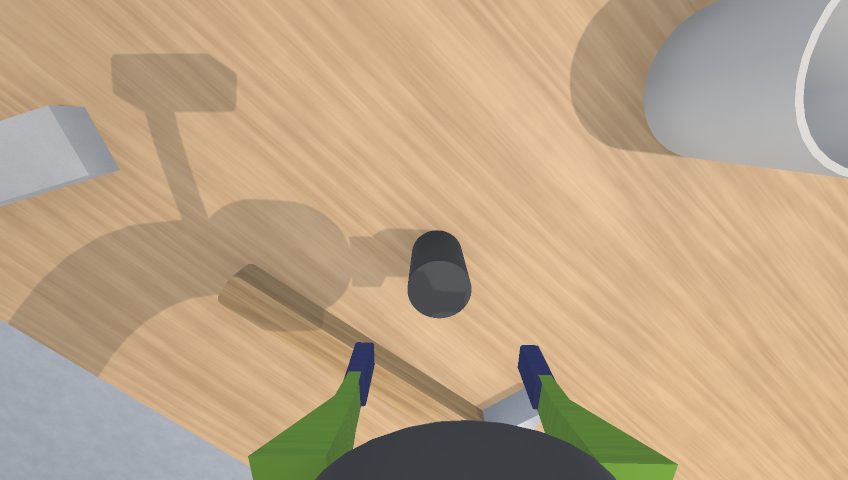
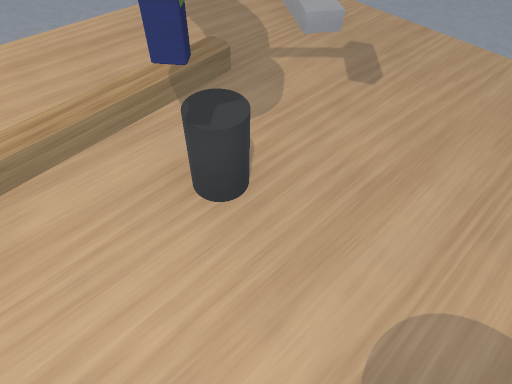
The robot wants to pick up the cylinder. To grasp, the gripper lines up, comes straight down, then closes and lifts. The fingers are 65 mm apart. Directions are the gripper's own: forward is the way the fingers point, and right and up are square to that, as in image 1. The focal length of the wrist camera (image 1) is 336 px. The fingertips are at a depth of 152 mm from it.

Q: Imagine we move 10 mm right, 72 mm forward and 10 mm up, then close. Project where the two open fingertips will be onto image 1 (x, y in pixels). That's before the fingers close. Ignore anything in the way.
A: (405, 268) and (506, 270)

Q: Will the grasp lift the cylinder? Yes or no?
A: Yes

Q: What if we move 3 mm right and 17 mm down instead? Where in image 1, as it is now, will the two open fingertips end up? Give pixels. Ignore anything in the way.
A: (382, 384) and (521, 386)

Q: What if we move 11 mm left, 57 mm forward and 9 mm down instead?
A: (370, 306) and (475, 308)
